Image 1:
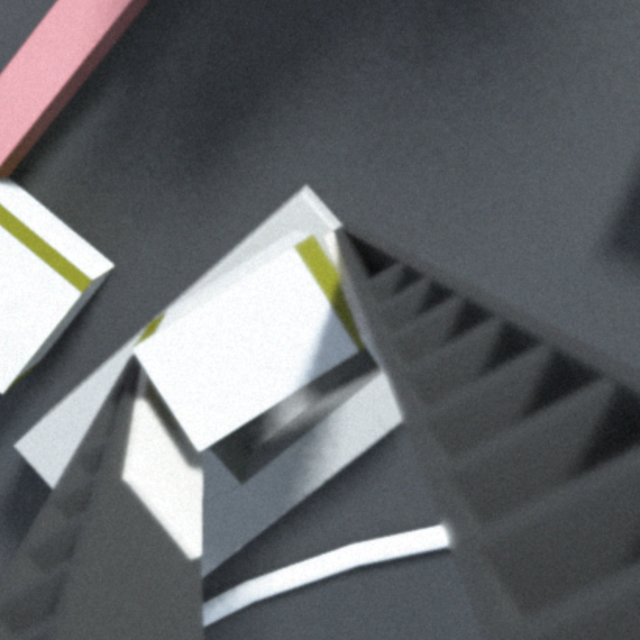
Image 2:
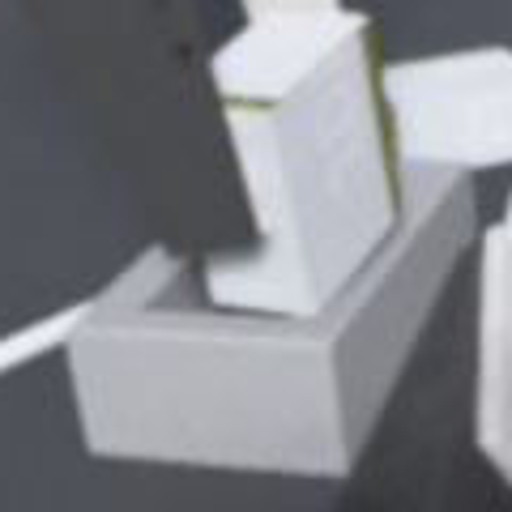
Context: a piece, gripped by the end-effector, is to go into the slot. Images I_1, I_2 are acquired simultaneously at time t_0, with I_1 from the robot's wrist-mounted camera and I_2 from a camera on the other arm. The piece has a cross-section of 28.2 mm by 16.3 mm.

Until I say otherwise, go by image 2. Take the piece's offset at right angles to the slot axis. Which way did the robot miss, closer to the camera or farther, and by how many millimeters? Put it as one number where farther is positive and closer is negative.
-8 mm
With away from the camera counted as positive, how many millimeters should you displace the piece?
8 mm
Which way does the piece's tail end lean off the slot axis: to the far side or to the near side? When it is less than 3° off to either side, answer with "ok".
Near side
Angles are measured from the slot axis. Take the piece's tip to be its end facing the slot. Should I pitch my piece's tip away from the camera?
No.
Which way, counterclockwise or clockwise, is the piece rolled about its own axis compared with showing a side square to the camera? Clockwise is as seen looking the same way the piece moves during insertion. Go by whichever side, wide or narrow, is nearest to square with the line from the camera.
Clockwise
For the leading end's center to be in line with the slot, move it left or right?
Left
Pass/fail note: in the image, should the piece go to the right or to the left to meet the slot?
To the left
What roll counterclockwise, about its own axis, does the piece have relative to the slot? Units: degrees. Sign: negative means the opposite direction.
-9
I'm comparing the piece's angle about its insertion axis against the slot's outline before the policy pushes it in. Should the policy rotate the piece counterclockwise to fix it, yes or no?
Yes.
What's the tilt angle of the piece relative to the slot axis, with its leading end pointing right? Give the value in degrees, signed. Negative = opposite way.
4
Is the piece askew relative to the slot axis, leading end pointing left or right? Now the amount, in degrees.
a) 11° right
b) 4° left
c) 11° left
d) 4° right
d
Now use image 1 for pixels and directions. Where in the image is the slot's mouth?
(273, 373)
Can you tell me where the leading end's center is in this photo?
(247, 318)
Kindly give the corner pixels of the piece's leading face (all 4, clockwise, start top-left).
(150, 322), (293, 231), (345, 314), (202, 404)
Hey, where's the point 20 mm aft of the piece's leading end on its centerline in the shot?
(252, 333)
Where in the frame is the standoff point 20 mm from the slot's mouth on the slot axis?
(264, 408)
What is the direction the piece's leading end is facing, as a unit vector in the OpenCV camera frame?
[0.03, -0.06, 1.00]
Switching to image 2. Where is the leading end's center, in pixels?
(311, 254)
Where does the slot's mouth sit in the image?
(259, 263)
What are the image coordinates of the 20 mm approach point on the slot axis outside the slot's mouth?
(240, 136)
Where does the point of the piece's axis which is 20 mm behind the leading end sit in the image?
(285, 132)
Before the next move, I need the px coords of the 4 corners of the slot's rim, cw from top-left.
(137, 310), (234, 216), (371, 219), (288, 318)
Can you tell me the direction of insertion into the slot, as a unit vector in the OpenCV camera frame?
[0.08, 0.94, 0.34]
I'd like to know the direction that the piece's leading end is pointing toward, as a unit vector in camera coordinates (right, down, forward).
[0.13, 0.87, 0.48]
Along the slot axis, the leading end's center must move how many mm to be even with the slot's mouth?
3 mm
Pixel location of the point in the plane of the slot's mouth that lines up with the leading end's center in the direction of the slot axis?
(314, 276)
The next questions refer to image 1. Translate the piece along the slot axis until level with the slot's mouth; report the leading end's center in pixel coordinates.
(249, 314)
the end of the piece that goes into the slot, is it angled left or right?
left
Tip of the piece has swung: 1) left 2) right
1
